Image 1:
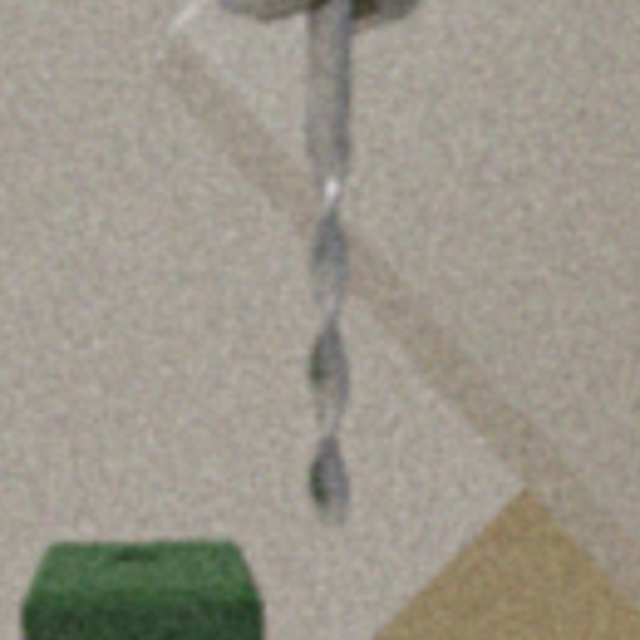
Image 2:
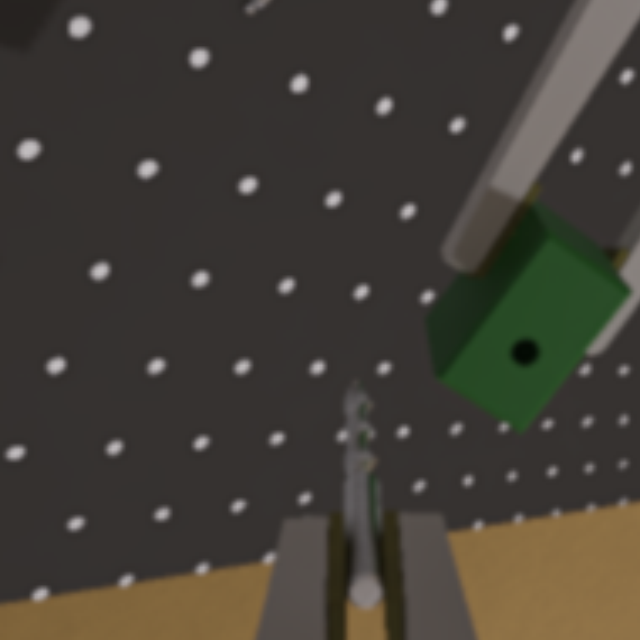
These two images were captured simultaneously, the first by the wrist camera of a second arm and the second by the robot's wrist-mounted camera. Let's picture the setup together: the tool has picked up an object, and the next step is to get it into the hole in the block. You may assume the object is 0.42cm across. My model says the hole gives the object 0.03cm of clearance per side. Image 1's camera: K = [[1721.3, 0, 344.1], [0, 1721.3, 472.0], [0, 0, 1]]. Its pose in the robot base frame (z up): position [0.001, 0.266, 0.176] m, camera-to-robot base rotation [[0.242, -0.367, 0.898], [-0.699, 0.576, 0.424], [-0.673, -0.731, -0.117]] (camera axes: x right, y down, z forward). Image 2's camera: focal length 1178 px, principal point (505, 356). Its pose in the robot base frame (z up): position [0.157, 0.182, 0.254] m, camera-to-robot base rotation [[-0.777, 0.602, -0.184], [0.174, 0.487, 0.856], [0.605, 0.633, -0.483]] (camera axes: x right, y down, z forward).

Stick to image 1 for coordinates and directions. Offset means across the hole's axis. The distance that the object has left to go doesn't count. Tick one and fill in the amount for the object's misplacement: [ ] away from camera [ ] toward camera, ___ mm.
Away from camera, 21 mm

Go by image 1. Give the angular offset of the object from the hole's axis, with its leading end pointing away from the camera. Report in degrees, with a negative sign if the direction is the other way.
+1.3
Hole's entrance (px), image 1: (138, 557)
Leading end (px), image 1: (327, 524)
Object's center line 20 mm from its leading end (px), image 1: (328, 311)
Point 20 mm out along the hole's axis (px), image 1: (136, 311)
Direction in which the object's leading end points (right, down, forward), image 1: [0.00, 0.99, 0.11]
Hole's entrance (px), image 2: (525, 352)
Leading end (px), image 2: (358, 392)
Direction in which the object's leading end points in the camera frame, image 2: [-0.13, -0.32, 0.94]
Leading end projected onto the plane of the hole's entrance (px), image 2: (358, 391)
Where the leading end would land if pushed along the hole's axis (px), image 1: (327, 525)

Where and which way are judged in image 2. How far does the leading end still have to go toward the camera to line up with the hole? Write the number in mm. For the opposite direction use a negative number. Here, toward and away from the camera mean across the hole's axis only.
+1

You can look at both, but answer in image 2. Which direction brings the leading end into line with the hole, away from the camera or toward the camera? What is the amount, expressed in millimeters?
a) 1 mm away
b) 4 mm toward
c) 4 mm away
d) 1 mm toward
d
